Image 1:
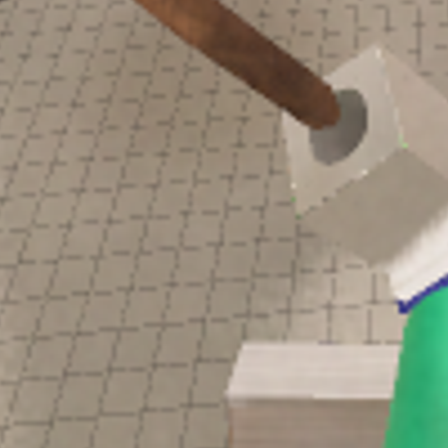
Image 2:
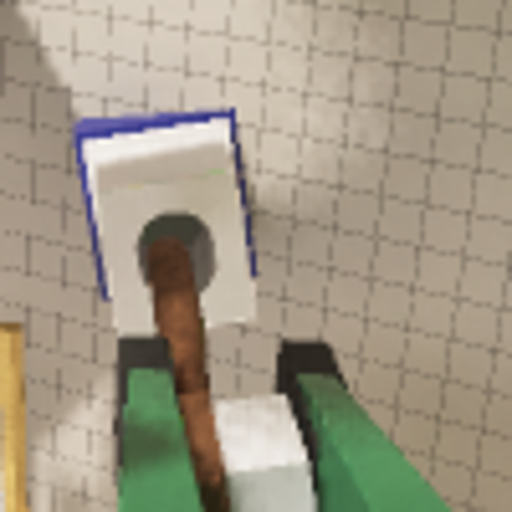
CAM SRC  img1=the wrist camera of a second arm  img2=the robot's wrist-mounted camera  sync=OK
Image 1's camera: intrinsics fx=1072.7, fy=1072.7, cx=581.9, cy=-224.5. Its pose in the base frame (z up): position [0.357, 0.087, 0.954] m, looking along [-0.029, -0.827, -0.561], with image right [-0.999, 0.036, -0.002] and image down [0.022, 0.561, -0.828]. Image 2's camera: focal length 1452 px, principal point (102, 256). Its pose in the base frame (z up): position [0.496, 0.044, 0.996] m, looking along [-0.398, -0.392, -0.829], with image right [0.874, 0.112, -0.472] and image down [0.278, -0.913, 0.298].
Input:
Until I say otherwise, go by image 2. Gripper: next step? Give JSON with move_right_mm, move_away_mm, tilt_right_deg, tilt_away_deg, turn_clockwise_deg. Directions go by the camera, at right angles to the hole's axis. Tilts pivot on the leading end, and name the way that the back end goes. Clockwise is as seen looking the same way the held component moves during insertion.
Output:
{"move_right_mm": 1.6, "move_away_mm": 1.2, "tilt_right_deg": 0, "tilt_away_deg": 0, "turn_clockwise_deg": 0}
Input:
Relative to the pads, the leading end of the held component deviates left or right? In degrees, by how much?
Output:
Right, 1°
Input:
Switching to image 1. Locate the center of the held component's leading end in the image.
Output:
(330, 114)
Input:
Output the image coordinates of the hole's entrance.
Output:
(338, 125)
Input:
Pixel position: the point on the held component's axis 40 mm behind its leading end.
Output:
(197, 17)
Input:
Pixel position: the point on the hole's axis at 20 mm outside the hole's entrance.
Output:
(277, 81)
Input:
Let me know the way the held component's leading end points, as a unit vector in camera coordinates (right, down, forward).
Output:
[0.45, 0.63, 0.63]
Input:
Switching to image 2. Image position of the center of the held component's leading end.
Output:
(168, 259)
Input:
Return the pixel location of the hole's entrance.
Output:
(176, 256)
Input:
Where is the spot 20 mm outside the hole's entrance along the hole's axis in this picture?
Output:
(182, 286)
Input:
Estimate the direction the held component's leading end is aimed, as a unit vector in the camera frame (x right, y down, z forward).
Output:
[0.00, -0.26, 0.97]
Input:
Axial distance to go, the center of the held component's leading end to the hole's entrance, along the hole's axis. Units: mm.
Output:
5 mm
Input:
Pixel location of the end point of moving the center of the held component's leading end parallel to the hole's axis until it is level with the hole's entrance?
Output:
(166, 251)
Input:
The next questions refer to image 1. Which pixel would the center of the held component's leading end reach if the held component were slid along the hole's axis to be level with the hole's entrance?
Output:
(345, 125)
